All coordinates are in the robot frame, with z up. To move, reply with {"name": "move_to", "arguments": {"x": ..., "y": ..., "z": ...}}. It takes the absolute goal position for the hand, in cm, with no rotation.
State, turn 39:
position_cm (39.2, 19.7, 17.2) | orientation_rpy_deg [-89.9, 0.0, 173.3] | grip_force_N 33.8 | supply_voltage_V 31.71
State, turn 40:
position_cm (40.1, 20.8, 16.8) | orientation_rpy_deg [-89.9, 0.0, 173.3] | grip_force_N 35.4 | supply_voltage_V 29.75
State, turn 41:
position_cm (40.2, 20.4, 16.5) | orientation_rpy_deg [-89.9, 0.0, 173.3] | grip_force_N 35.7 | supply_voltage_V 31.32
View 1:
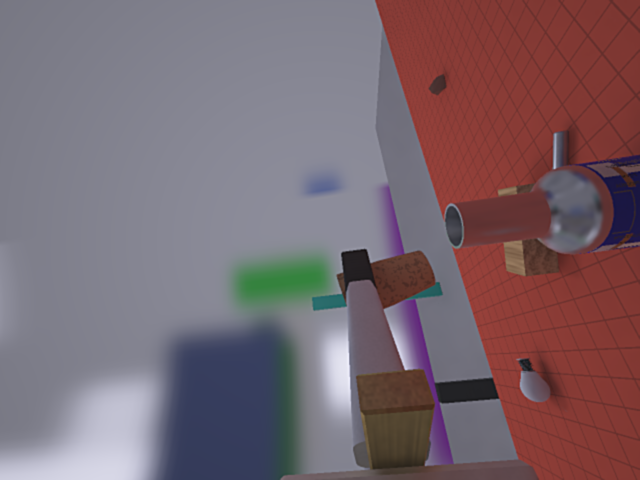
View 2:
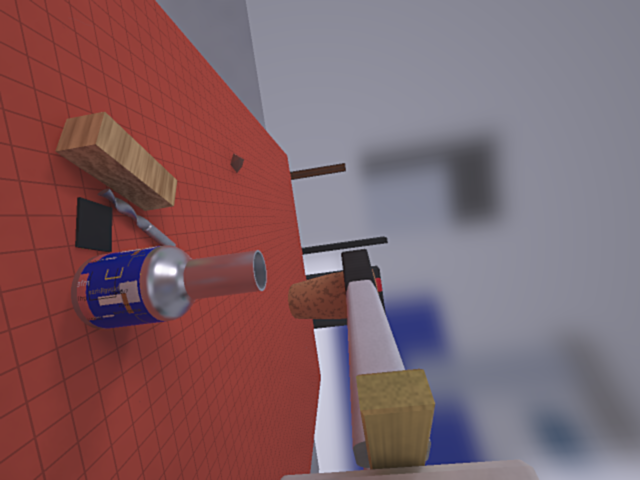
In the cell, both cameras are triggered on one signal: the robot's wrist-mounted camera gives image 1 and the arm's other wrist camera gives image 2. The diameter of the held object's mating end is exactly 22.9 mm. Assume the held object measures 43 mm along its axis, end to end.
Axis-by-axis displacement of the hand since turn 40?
(0.1, -0.4, -0.3)
